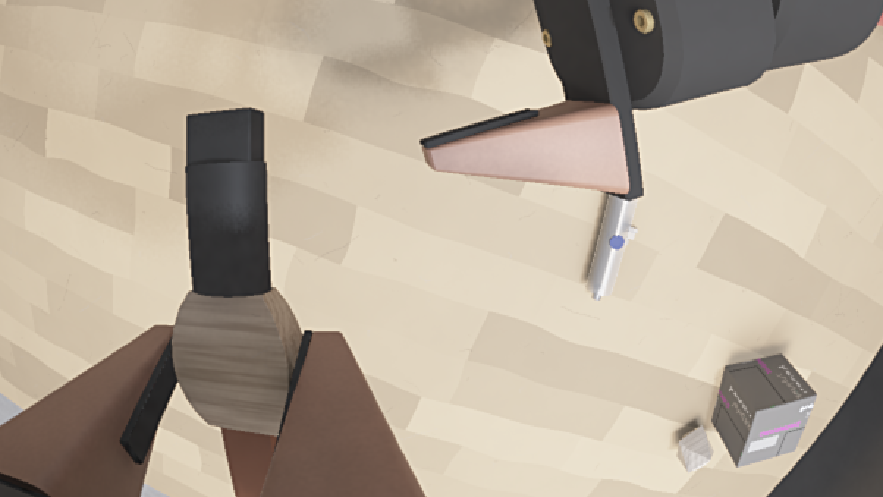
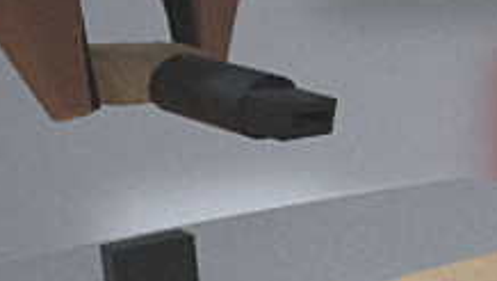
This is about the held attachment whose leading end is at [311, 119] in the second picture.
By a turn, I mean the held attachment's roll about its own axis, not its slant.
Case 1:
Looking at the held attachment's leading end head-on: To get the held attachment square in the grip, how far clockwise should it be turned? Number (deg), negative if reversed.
-6.5
